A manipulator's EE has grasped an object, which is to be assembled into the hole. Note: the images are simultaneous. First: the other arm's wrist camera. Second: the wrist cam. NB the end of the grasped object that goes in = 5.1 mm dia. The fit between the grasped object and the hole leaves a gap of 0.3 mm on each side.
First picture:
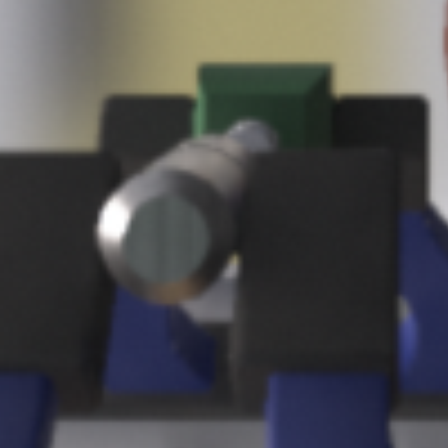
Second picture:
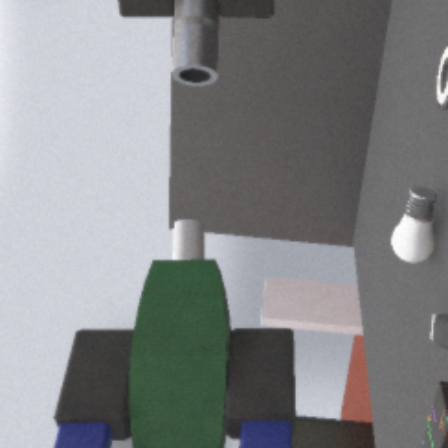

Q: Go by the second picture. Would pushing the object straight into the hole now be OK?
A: Yes. It's lined up and straight, so guide it straight in.
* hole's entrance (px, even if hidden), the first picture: (211, 190)
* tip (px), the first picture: (246, 155)
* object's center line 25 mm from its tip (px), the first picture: (268, 131)
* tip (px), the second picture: (189, 223)
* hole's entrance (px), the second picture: (194, 75)
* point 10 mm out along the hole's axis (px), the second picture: (192, 128)
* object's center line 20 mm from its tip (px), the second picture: (185, 347)
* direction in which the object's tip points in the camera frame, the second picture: [-0.01, -0.96, 0.28]
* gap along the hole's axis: 27 mm
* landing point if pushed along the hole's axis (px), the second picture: (194, 75)
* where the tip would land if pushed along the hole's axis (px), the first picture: (211, 190)
